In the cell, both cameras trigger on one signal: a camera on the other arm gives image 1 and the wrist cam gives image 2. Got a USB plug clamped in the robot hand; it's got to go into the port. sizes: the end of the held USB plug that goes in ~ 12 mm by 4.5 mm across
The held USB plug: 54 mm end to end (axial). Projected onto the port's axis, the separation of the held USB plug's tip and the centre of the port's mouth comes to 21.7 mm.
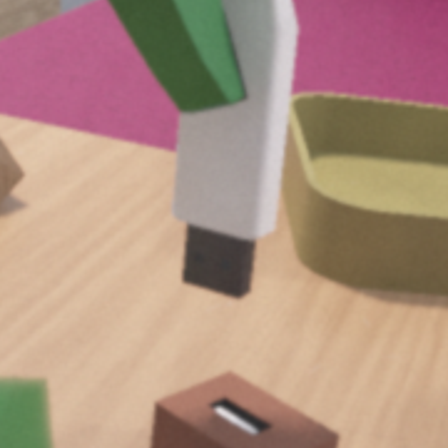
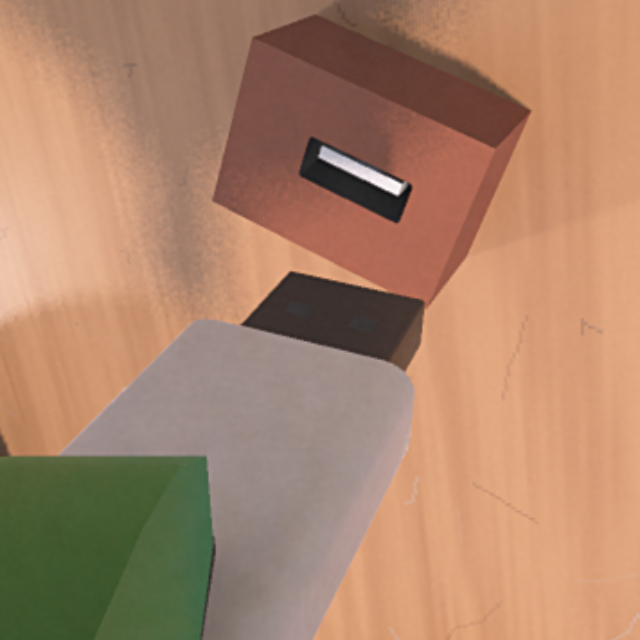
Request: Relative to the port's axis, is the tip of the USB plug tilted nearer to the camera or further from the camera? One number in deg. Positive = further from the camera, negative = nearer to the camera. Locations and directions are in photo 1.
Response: -4
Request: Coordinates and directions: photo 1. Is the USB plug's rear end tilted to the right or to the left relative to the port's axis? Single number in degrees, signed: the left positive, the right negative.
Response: 1
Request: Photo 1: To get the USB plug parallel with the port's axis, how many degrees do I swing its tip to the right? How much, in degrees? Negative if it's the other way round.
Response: -1
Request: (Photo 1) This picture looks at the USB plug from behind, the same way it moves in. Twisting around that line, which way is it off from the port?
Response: Counterclockwise.
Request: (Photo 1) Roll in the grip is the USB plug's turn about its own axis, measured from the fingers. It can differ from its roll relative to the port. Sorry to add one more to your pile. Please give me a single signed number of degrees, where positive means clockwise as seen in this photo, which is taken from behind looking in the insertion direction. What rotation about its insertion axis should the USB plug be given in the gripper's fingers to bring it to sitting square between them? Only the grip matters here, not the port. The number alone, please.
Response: -3
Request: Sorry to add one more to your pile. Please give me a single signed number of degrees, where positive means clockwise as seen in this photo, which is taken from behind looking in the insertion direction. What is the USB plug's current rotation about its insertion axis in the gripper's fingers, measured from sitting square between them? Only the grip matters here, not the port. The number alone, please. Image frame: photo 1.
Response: 3
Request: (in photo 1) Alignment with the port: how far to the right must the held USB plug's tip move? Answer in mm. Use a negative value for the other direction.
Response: 7
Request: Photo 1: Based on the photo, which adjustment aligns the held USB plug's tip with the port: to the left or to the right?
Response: Right
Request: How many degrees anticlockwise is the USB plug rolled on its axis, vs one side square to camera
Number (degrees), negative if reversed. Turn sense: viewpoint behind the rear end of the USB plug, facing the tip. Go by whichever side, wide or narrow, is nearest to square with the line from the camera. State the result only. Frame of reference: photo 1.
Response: -27
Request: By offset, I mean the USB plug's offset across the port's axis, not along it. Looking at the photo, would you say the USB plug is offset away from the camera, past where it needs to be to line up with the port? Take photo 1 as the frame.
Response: Yes
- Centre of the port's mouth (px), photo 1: [240, 415]
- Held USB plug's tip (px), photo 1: [215, 288]
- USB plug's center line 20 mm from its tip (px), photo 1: [226, 180]
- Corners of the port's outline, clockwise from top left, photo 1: [206, 404], [225, 396], [274, 426], [255, 435]
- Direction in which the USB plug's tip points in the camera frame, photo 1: [-0.09, 0.95, 0.31]
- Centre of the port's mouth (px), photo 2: [354, 180]
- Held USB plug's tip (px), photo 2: [354, 306]
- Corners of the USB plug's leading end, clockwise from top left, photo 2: [289, 268], [426, 298], [421, 345], [289, 314]
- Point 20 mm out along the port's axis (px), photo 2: [265, 249]
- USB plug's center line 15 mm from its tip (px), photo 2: [281, 406]
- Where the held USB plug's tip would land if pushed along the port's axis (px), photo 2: [436, 218]
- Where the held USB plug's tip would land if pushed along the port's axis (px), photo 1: [202, 392]
